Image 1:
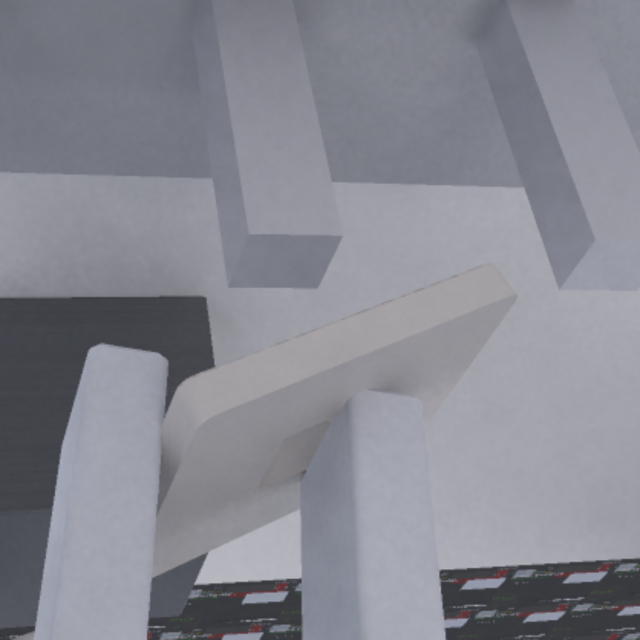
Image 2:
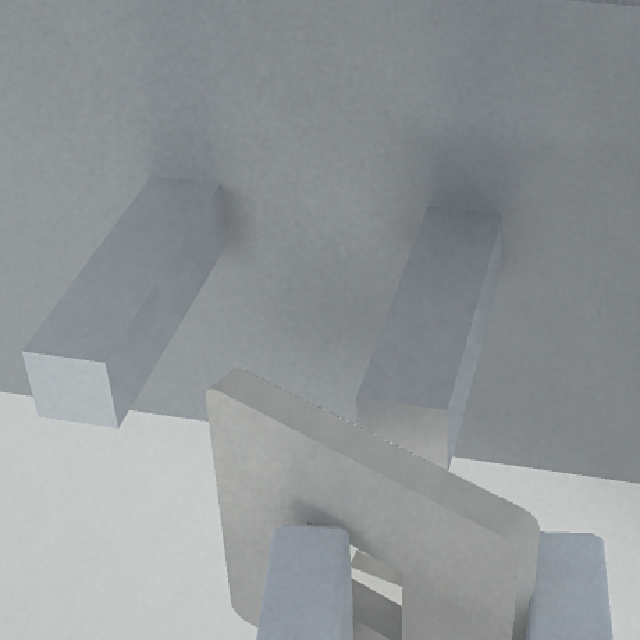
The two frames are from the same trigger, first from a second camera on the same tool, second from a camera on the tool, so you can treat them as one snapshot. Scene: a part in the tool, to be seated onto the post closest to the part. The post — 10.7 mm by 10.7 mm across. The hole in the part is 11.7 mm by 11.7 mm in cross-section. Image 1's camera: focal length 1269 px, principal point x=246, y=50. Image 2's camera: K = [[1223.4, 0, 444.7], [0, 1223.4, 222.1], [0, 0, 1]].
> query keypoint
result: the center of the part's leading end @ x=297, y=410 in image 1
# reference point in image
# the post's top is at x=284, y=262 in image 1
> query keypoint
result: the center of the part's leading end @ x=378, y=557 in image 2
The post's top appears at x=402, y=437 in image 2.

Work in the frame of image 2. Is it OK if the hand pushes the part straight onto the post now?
No. Tilt the part's tail end 21° to the right and 5° nearer to the camera, pivoting on its leading end. Shift the part 1.4 mm to the left. Then guide it straight on.

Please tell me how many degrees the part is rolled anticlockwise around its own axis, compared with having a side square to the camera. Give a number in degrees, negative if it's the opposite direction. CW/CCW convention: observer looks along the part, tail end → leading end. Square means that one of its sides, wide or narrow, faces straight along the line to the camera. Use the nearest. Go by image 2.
25

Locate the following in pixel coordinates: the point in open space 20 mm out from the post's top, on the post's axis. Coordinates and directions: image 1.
x=314, y=431

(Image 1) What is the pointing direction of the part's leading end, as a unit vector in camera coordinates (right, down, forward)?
[-0.48, -0.70, 0.53]

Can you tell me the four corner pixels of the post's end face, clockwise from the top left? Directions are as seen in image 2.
x=355, y=397, x=447, y=410, x=447, y=476, x=359, y=463

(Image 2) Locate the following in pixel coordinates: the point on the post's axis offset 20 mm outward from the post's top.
x=359, y=573

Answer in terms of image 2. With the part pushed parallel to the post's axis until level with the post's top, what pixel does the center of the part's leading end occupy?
x=414, y=439

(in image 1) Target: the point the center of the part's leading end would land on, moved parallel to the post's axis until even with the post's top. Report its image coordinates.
x=272, y=262
